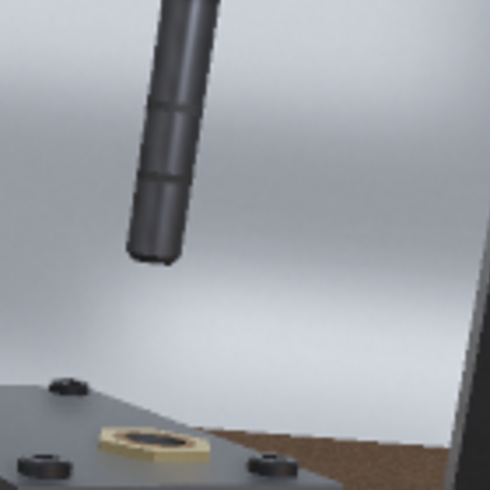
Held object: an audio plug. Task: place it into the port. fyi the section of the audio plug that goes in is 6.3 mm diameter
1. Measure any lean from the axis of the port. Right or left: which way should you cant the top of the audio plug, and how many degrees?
Left, 2 degrees
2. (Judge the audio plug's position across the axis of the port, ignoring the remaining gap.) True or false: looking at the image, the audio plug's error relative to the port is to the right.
False
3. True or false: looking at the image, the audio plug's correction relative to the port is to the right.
True
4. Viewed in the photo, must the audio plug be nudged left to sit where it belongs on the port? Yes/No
No
